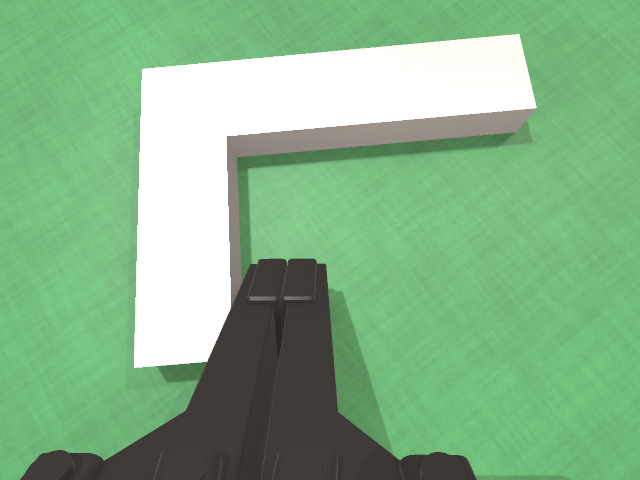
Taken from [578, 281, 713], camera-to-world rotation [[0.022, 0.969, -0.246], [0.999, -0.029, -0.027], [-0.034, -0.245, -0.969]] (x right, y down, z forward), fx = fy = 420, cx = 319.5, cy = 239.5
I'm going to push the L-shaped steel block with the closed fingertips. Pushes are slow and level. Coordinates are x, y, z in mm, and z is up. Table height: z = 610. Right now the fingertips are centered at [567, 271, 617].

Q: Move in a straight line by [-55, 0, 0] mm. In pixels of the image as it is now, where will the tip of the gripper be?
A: [288, 87]

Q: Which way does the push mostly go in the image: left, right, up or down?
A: up

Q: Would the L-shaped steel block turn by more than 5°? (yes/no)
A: no
